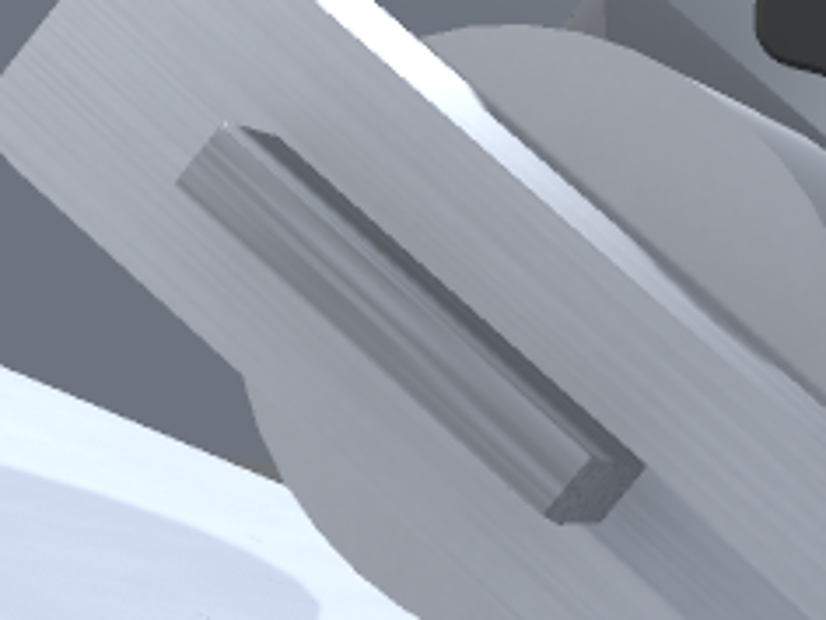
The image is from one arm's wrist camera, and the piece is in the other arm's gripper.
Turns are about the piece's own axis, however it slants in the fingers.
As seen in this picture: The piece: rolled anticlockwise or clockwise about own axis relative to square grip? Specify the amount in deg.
clockwise, 23.6°

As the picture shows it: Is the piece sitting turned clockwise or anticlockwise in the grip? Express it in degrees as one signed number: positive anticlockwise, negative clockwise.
-23.6

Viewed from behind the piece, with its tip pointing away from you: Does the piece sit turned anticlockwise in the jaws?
yes

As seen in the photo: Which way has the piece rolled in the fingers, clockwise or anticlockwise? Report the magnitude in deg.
clockwise, 23.6°
